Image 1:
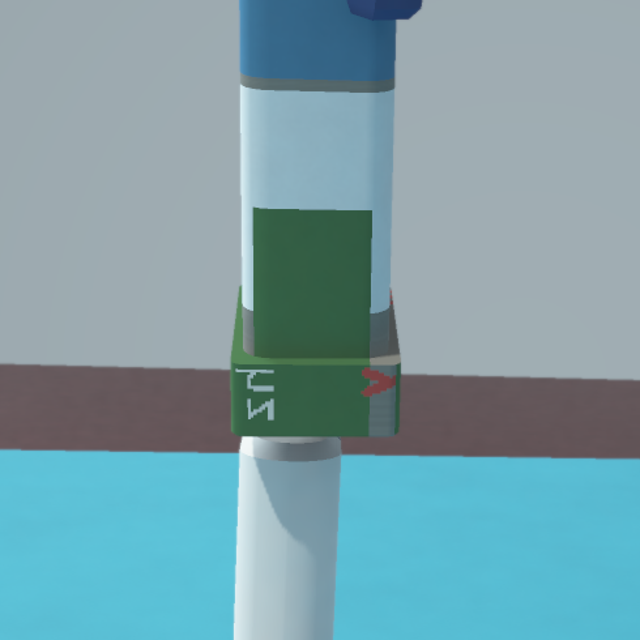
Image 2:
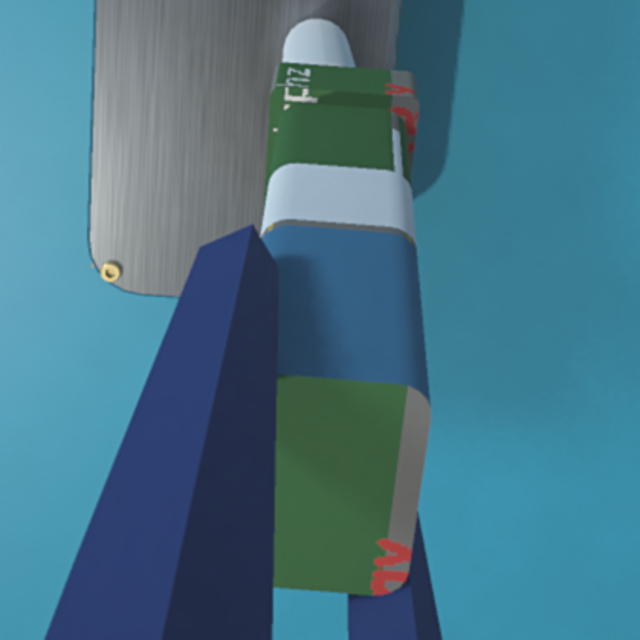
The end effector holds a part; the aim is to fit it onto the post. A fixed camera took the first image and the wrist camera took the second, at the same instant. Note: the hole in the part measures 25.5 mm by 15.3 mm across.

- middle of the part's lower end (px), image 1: (315, 390)
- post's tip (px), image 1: (292, 428)
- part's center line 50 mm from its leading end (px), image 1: (317, 15)
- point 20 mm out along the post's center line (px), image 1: (297, 282)
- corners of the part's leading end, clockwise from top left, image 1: (240, 349), (389, 350), (399, 437), (230, 437)
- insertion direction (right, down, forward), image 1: [-0.06, 0.98, 0.17]
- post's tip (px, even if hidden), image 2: (319, 137)
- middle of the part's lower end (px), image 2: (337, 160)
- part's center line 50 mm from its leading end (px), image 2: (330, 352)
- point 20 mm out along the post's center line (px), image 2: (322, 169)
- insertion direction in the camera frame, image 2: [-0.01, -0.27, 0.96]
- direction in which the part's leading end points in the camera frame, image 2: [0.04, -0.46, 0.89]
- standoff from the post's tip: 5.7 mm
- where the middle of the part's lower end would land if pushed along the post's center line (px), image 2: (336, 151)
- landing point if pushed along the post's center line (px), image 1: (313, 432)
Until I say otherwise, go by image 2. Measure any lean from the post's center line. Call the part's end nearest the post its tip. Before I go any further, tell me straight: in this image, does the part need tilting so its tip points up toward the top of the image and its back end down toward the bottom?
No
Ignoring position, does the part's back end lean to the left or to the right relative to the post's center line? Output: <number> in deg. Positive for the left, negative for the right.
3
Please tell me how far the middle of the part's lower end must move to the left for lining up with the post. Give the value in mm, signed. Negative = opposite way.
2.8
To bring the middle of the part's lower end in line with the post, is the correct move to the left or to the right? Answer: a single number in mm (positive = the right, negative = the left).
-2.8
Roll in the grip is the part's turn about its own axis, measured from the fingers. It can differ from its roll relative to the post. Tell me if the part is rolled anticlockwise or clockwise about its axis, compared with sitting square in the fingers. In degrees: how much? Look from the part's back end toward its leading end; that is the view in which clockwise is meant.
clockwise, 30°
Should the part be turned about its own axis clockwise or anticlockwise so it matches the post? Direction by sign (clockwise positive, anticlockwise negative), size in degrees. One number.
0
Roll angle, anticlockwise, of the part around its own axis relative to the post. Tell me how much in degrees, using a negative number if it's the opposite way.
0
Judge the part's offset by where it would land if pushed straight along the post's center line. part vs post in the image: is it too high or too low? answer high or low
low
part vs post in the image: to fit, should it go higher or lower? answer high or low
high
